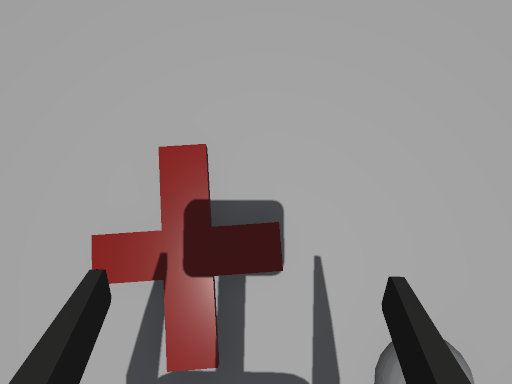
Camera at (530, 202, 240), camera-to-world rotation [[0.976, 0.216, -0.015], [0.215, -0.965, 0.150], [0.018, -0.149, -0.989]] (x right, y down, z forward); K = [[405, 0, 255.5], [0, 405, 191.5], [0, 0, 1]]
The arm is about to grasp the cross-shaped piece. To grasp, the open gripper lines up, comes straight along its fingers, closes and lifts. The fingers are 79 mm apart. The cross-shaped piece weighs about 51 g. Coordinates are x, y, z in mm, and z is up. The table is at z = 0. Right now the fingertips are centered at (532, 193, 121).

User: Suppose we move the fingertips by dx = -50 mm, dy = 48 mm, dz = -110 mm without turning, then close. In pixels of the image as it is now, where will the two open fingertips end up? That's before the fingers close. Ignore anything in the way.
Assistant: (113, 165) and (251, 169)

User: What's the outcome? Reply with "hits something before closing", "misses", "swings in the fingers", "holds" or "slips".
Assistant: holds

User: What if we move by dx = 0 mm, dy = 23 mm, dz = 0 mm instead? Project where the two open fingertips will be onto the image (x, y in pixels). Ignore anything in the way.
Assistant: (130, 204) and (398, 211)

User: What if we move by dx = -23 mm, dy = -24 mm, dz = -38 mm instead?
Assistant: (66, 326) and (280, 331)

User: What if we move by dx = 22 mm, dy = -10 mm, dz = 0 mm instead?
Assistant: (176, 336) and (456, 342)

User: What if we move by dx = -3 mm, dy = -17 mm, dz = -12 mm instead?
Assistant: (97, 333) and (353, 339)

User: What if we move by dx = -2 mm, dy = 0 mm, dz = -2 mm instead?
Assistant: (105, 281) and (376, 287)

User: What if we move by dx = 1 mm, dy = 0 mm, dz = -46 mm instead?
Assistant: (151, 275) and (349, 280)
